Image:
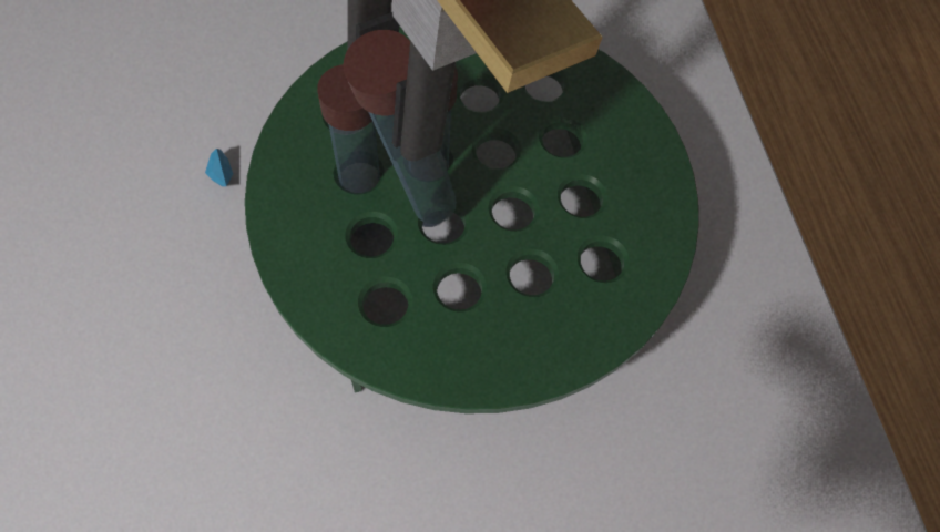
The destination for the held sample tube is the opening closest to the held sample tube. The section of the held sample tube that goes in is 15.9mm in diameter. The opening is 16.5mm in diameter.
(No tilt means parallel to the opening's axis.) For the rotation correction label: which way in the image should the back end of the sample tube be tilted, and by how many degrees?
Right, 9°
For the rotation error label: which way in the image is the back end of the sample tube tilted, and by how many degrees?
Left, 9°
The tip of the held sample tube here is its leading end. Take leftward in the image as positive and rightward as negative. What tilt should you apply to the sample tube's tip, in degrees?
9°
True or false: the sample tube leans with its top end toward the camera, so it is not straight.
True
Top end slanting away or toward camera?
toward
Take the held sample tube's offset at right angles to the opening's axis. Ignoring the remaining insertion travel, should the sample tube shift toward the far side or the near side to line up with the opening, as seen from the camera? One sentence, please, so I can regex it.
It should shift toward the near side.
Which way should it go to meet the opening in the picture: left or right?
Right
